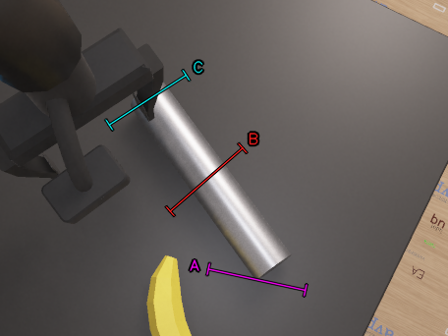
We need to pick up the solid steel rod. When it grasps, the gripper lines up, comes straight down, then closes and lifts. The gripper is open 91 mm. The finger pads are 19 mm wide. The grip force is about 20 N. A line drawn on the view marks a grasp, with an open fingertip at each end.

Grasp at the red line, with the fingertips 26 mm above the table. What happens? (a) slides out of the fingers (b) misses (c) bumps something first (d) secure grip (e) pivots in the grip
a
